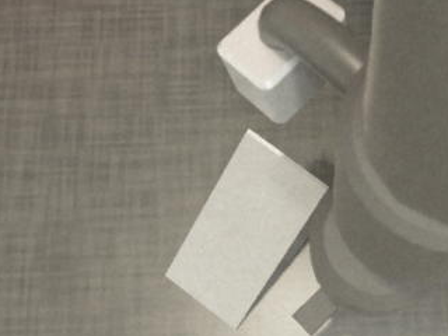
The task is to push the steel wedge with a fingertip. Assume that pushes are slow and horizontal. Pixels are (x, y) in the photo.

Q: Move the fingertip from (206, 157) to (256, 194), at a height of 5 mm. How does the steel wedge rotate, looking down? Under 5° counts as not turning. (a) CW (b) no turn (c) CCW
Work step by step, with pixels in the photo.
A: In the photo, it goes mostly right.
The center of mass is at (258, 219). Projected to the push's height, it's at (260, 224).
The push's line passes above the center of mass.
Pushing right, above the center of mass, turns it clockwise.
Answer: a
